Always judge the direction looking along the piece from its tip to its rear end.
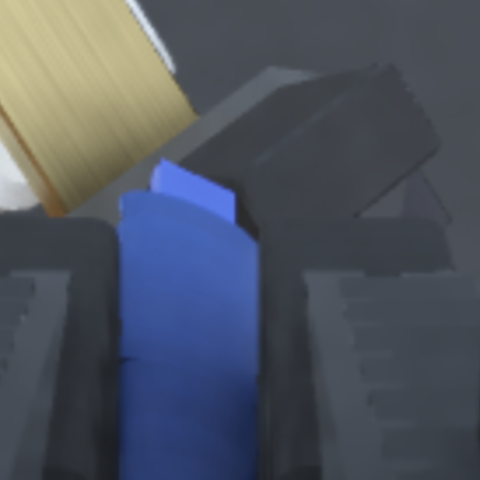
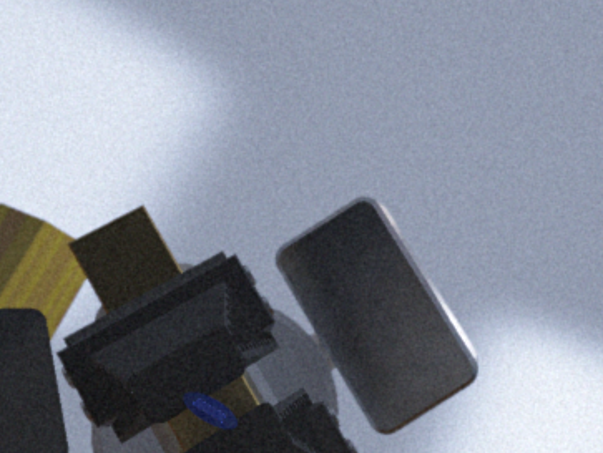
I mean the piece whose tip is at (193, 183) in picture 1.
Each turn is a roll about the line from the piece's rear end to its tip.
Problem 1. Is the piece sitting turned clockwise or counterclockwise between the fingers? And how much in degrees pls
Counterclockwise, 28°
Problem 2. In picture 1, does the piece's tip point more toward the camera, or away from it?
Away
